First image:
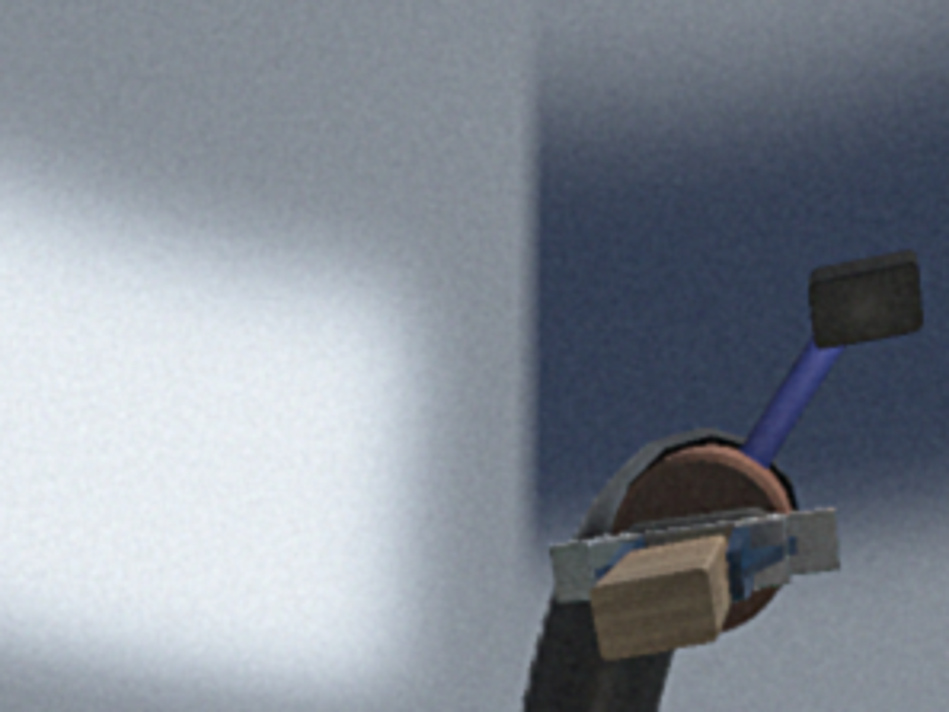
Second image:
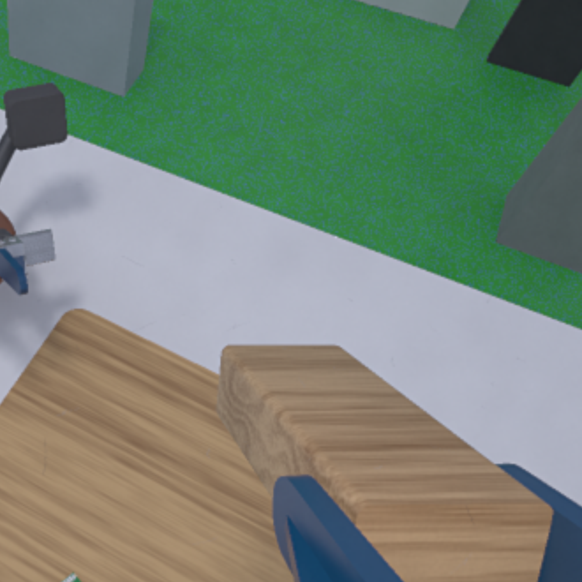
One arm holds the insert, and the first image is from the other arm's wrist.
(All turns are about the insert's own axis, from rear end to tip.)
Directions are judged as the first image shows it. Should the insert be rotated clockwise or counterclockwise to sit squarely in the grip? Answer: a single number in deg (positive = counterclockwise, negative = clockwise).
-3
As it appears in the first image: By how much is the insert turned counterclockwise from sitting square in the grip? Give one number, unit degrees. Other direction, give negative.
+3
